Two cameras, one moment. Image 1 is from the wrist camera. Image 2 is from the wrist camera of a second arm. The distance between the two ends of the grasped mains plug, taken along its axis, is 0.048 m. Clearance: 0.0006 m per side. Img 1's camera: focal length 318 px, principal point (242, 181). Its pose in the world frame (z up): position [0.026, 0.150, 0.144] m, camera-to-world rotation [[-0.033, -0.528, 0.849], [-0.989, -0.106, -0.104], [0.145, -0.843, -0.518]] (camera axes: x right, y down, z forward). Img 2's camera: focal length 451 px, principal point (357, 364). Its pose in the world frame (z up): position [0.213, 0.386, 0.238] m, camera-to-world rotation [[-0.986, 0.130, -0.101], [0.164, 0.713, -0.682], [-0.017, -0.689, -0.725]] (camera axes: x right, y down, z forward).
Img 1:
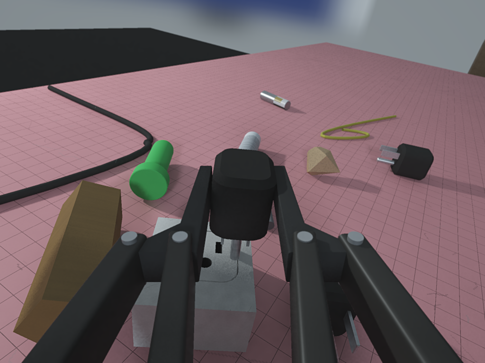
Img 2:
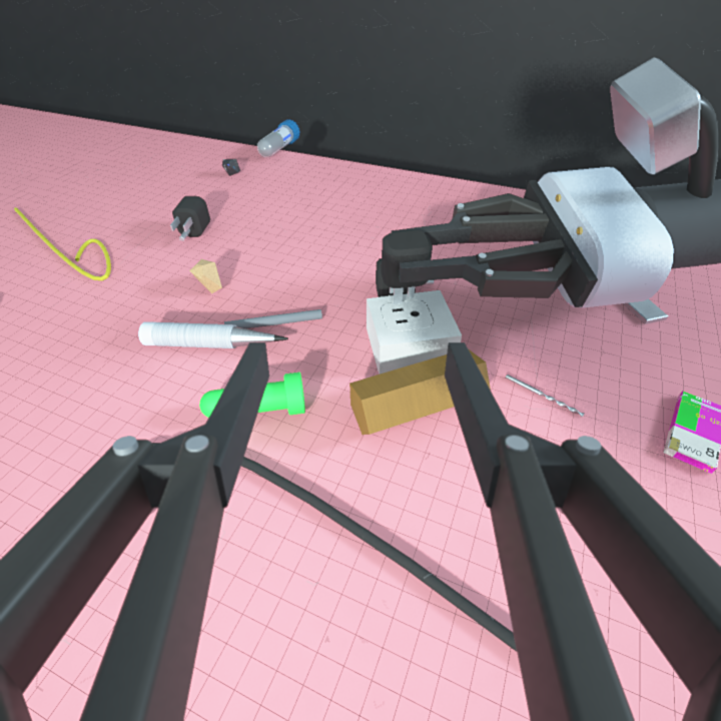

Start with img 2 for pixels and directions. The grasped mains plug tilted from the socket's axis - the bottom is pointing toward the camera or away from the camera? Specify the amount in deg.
away, 2°

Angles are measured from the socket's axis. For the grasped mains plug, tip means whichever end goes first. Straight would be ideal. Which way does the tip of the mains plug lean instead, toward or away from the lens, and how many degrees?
Away from the lens, 2°

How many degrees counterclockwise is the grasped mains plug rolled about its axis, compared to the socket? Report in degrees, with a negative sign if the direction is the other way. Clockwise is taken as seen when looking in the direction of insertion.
-2

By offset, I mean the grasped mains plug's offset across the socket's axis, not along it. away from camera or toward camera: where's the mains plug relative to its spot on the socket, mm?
away from camera, 13.2 mm

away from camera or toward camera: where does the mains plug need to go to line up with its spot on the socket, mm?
toward camera, 13.2 mm

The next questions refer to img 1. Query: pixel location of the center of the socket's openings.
(205, 253)

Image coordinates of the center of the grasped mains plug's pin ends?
(234, 248)

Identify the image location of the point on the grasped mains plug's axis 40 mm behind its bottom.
(243, 179)

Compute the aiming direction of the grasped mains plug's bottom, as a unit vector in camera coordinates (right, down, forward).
[-0.10, 0.85, 0.52]

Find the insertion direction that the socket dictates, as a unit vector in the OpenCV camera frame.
[-0.15, 0.84, 0.52]

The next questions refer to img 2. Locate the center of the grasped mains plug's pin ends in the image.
(402, 297)

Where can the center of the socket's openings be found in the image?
(406, 314)

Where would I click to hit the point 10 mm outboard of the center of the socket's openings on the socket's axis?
(407, 303)

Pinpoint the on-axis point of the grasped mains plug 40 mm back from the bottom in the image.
(406, 250)

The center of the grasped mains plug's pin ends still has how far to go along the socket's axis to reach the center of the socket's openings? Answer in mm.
4.8 mm

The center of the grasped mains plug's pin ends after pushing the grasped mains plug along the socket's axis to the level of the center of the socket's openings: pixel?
(402, 302)

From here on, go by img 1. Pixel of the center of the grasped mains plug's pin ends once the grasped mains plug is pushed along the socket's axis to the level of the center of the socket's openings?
(233, 255)

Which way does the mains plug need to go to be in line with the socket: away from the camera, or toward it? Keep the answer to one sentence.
It needs to go toward the camera.
